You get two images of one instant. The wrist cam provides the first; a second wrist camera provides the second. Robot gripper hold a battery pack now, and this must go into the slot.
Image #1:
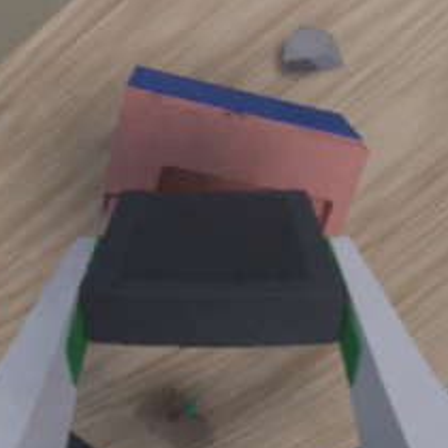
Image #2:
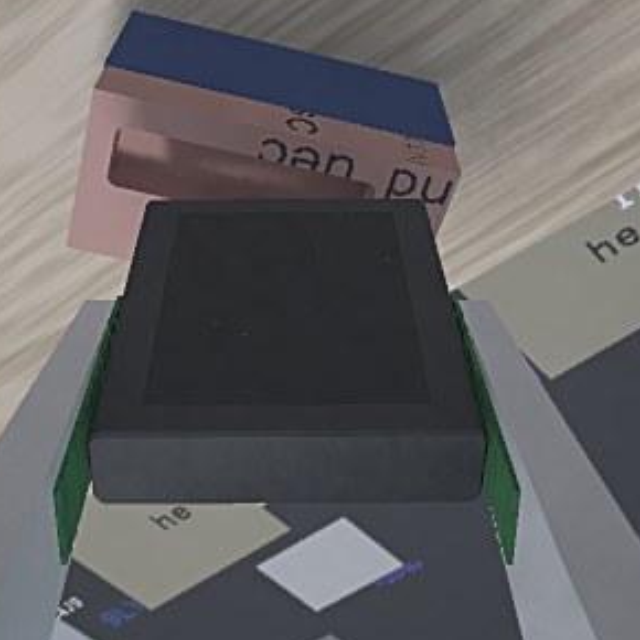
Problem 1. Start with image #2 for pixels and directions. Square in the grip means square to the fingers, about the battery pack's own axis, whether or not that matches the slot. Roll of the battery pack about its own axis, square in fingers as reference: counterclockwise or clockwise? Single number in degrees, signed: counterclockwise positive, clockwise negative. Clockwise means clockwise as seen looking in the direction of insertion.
0
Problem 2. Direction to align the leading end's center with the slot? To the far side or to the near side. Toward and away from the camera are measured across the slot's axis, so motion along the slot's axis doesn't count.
near side
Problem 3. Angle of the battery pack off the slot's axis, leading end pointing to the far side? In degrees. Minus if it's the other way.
0
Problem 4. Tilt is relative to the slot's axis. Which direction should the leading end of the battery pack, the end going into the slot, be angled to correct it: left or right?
right
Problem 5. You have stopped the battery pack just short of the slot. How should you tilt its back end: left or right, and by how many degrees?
Left, 2°
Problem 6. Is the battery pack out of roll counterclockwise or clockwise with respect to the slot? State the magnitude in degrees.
counterclockwise, 14°
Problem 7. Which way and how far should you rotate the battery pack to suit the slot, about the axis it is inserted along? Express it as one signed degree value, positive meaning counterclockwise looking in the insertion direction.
-14°
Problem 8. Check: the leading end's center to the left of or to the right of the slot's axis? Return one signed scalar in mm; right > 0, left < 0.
+10.2
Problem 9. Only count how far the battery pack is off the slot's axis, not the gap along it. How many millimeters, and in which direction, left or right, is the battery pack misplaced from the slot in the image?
10.2 mm, right
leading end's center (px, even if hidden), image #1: (214, 212)
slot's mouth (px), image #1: (244, 204)
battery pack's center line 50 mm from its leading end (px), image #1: (213, 307)
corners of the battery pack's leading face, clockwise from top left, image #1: (121, 190), (307, 190), (304, 231), (123, 231)
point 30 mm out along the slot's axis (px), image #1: (252, 250)
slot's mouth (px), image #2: (241, 184)
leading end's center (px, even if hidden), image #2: (285, 227)
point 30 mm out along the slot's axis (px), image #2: (227, 278)
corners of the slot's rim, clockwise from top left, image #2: (116, 125), (378, 185), (358, 241), (105, 184)
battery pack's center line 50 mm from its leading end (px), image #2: (287, 435)
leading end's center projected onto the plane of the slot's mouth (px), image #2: (287, 196)
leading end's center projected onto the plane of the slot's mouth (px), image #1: (212, 197)
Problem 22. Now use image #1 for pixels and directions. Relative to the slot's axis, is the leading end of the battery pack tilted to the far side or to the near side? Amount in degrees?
far side, 1°
